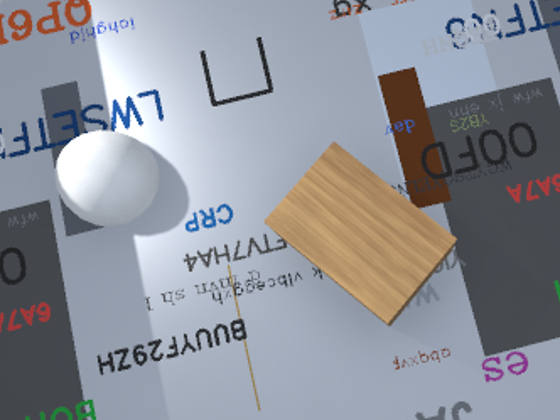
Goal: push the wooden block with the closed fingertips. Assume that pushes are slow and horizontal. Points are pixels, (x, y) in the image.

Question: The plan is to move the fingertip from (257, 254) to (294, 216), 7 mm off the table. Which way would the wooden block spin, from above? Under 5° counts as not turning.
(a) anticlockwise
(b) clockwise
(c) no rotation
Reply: b
